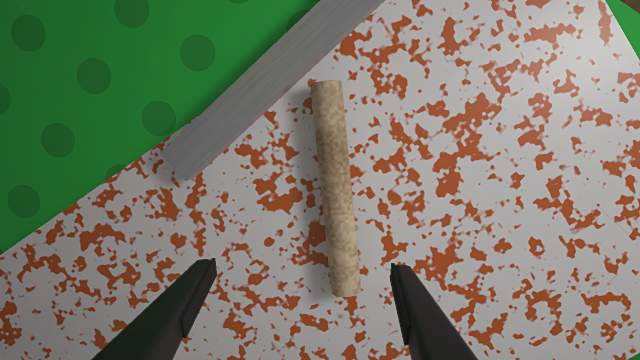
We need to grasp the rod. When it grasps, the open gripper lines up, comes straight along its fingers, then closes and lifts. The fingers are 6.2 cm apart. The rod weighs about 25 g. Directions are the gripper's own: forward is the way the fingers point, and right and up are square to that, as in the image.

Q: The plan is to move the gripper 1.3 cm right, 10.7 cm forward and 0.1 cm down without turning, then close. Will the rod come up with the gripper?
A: No.

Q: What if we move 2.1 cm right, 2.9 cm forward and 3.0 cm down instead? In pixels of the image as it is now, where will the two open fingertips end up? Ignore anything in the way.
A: [287, 287] and [424, 291]

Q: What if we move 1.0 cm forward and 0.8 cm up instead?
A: [222, 233] and [388, 237]

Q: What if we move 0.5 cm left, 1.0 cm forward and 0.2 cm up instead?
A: [210, 246] and [373, 250]
